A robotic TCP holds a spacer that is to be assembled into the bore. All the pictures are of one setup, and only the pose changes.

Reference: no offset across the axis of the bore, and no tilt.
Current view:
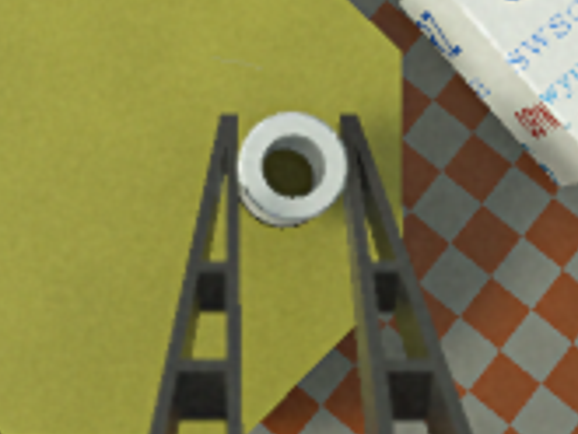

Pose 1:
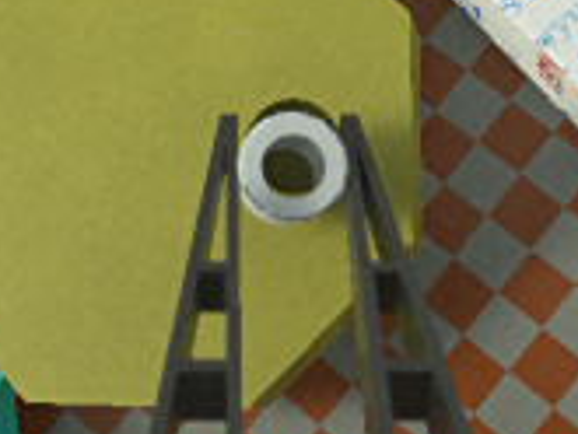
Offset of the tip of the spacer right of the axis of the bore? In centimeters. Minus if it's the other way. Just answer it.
-0.03
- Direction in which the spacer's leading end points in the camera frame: [0.00, 0.14, 0.99]
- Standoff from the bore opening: 0.39 cm

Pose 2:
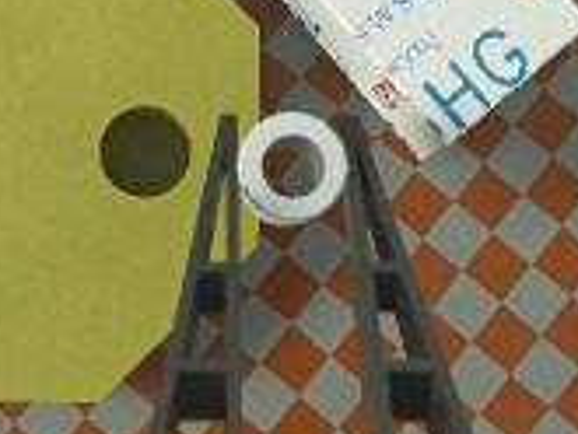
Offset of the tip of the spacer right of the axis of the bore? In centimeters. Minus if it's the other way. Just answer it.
2.16
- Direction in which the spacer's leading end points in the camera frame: [0.00, 0.14, 0.99]
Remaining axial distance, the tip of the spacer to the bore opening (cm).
Unclear from nearly end-on: about 0.80 to 2.90 cm. A side view would help.

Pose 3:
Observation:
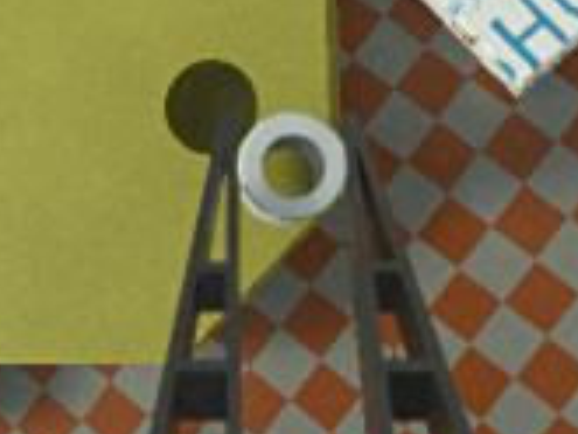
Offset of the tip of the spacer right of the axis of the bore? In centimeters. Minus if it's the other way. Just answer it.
1.20
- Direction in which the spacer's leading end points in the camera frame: [0.00, 0.14, 0.99]
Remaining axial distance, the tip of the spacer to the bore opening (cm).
Unclear from nearly end-on: about 0.00 to 1.80 cm. A side view would help.

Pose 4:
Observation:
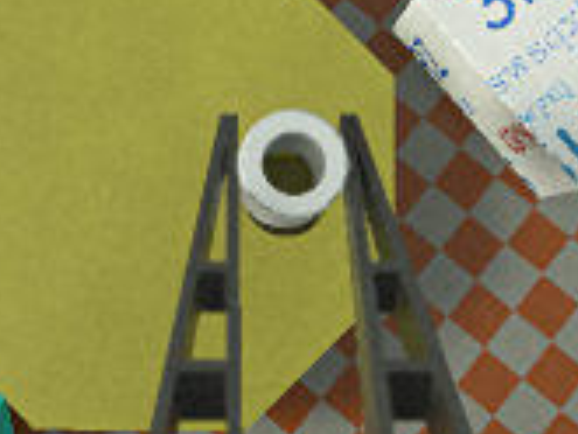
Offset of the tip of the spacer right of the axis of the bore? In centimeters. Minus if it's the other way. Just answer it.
-0.14
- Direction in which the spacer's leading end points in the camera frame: [-0.01, 0.17, 0.99]
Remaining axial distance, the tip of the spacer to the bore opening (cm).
Unclear from nearly end-on: about 1.90 to 4.10 cm. A side view would help.

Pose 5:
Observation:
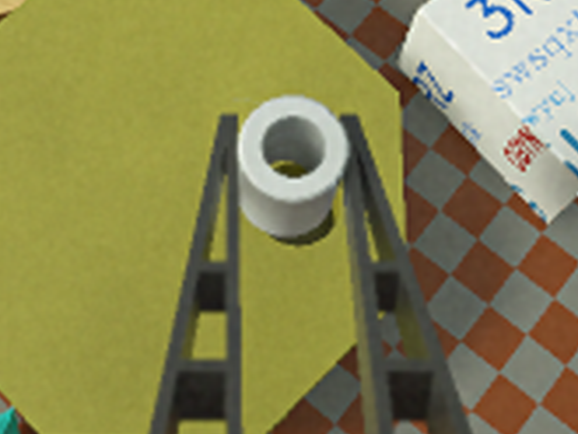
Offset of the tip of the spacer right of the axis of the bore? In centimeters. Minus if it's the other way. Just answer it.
-0.34
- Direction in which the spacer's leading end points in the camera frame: [0.00, 0.32, 0.95]
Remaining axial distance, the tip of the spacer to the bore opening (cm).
Unclear from nearly end-on: about 2.30 to 4.50 cm. A side view would help.
